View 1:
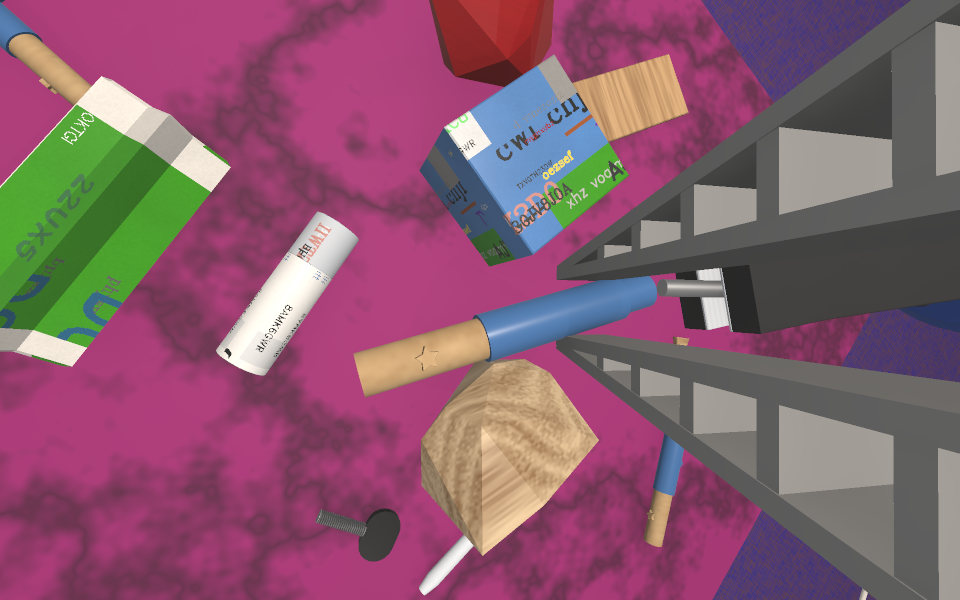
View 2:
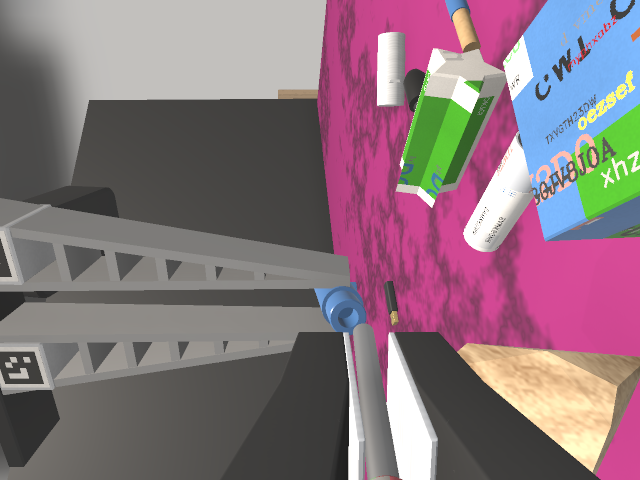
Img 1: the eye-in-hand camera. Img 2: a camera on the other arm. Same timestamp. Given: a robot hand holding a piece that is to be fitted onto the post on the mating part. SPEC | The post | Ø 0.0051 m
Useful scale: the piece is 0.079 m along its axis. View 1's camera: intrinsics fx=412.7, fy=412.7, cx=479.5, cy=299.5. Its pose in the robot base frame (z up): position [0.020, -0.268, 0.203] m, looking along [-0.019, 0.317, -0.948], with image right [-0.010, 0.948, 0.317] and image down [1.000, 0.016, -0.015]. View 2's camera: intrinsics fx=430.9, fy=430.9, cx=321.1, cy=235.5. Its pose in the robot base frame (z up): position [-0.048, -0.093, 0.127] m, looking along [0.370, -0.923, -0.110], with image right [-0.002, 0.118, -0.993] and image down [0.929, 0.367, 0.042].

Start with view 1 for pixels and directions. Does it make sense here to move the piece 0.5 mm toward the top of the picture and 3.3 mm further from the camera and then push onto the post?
Not yet. Swing the piece's rear end 15° toward the top of the picture and 7° further from the camera, pivoting on its leading end. Then make that move, and guide it straight on.
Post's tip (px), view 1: (661, 287)
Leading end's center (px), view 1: (644, 289)
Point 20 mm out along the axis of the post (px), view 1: (598, 286)
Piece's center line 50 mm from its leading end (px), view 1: (479, 339)
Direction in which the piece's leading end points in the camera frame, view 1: [0.92, -0.25, 0.29]
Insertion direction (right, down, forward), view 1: [0.98, 0.01, 0.19]
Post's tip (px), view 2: (363, 332)
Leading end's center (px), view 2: (348, 317)
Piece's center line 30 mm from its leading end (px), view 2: (334, 290)
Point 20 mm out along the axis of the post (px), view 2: (357, 292)
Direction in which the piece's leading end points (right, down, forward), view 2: [0.10, 0.11, -0.99]
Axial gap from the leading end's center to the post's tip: 7.6 mm
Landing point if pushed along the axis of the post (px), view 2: (349, 334)
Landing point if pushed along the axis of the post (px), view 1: (669, 289)

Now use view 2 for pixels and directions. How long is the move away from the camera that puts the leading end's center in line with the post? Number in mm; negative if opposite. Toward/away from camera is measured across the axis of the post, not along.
-0.3

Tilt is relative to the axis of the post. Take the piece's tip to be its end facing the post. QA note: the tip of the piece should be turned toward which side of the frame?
Left

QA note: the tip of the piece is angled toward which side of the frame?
Right
